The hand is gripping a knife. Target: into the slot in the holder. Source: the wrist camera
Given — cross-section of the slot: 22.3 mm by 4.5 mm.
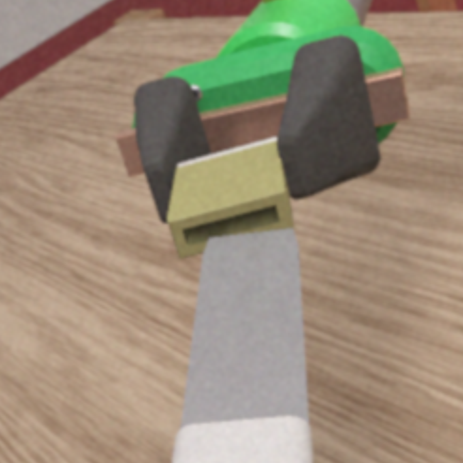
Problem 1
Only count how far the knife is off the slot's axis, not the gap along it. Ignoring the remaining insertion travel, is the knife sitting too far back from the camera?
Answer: No.

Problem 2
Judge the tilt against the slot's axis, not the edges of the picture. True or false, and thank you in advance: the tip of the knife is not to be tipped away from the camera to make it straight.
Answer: False

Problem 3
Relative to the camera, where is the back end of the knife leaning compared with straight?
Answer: Away from the camera

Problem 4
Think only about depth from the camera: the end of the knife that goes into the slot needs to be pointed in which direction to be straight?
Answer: Away from the camera

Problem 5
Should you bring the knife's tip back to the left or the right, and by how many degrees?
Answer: The left, 2°

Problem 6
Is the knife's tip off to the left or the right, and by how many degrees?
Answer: The right, 2°

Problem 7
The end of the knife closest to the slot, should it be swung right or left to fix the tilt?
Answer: It should be swung left.

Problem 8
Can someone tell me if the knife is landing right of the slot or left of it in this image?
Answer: It's landing right of it.

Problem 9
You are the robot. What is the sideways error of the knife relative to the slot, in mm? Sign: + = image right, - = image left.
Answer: +4 mm

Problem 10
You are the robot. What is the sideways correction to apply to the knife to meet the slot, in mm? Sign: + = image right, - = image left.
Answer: -4 mm

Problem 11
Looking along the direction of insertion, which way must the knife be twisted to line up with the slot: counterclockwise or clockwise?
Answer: counterclockwise

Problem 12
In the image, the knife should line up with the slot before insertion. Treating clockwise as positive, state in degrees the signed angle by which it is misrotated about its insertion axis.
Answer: +7°
